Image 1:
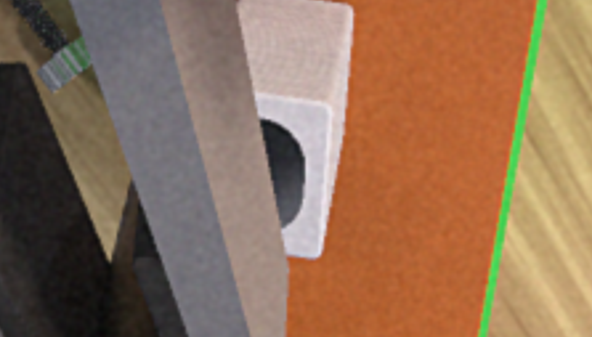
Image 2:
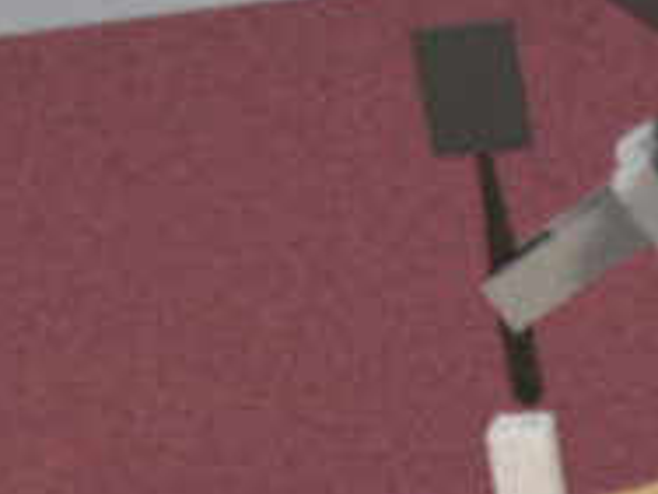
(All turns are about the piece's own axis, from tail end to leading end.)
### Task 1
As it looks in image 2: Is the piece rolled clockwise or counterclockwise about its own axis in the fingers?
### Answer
Clockwise
